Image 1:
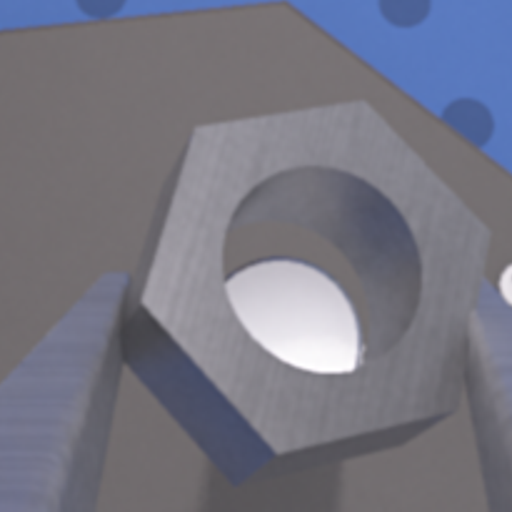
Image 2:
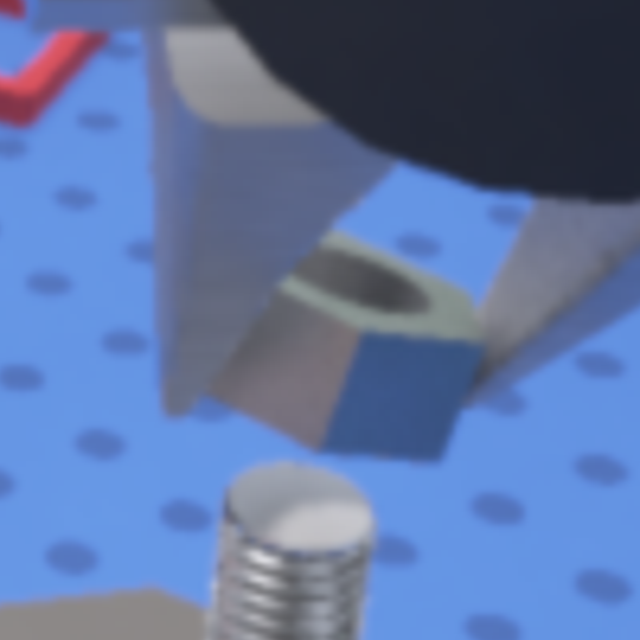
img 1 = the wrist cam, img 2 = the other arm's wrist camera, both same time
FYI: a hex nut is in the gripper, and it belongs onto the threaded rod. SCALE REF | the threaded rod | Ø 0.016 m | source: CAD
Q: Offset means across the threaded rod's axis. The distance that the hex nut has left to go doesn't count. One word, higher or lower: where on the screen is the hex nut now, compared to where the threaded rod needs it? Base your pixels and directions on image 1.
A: higher
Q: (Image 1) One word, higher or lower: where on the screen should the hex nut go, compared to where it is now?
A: lower
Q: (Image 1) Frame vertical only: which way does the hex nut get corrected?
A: Toward the bottom
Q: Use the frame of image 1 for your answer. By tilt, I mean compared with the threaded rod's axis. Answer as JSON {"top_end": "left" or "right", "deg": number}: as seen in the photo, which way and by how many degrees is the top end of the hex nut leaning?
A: {"top_end": "right", "deg": 15}
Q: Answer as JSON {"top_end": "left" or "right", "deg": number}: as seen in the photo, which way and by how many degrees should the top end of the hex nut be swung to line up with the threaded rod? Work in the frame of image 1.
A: {"top_end": "left", "deg": 15}
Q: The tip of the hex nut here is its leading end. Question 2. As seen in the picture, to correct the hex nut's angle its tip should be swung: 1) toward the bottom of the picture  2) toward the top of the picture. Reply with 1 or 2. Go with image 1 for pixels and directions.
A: 2
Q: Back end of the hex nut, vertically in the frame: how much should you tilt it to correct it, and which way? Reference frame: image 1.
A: 8°, down
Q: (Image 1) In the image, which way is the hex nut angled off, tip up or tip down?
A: Tip down
